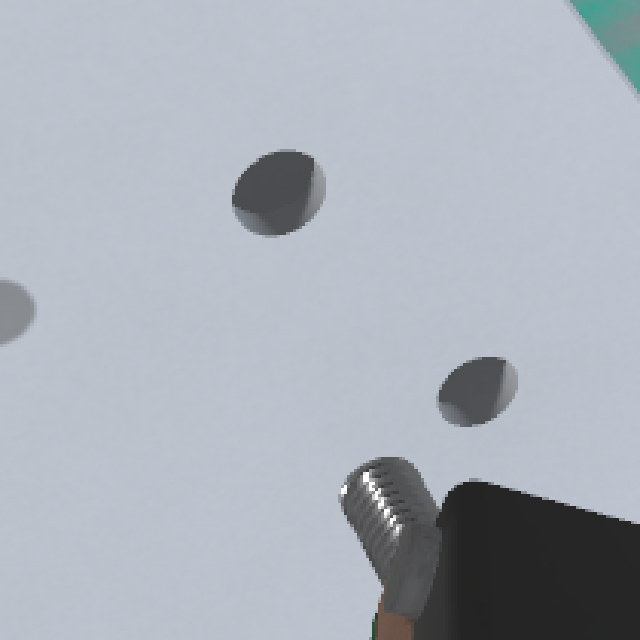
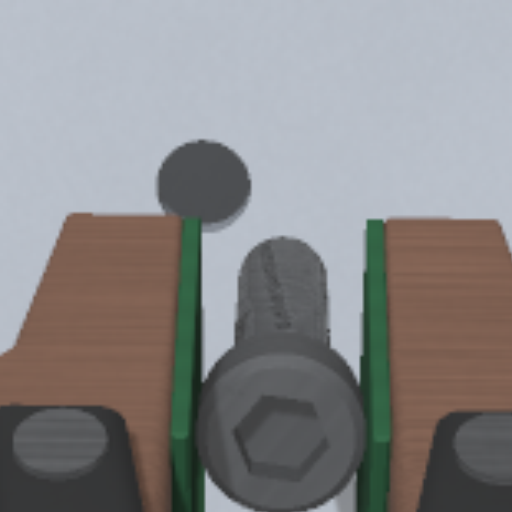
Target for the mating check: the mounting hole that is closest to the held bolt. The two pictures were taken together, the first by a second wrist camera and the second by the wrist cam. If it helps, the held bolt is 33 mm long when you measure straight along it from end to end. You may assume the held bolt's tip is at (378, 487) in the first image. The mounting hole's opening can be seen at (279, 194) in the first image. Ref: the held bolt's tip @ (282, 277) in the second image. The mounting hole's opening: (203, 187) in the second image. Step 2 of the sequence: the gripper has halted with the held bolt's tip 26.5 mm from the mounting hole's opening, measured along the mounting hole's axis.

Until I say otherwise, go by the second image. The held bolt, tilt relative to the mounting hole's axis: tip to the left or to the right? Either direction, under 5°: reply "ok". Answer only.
ok
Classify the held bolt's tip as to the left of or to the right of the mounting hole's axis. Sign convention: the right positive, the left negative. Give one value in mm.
6.2
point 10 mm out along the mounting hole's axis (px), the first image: (323, 272)
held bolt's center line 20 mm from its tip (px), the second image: (281, 366)
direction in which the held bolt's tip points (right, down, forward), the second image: [-0.02, -0.30, 0.95]
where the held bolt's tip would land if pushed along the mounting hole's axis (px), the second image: (284, 187)
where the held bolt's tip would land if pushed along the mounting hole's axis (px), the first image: (259, 264)
